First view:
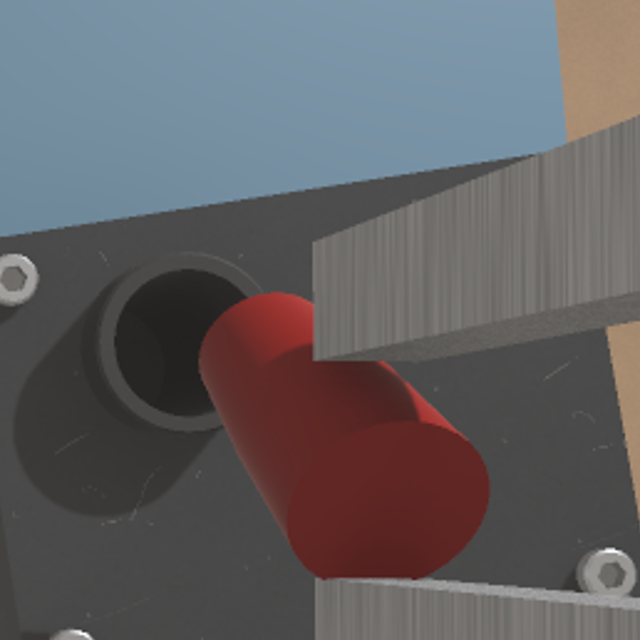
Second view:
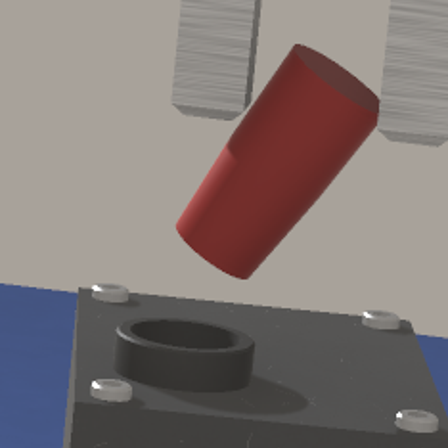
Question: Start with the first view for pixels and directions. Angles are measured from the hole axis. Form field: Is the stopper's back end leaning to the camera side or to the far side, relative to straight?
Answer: The back end leans 10° to the camera side.
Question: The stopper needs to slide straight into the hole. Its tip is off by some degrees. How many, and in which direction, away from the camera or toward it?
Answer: 10 degrees, away from the camera.
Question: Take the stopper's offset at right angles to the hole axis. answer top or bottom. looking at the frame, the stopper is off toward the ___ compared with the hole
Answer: bottom
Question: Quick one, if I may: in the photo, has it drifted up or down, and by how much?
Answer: Down, 3 mm
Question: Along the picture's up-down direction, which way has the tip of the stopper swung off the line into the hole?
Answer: Upward
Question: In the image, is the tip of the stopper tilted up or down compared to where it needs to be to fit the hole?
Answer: up
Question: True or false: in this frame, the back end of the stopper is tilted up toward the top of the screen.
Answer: False
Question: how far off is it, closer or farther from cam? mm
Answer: farther, 3 mm
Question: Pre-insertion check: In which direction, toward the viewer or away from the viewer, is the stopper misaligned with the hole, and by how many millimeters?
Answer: Away from the viewer, 3 mm
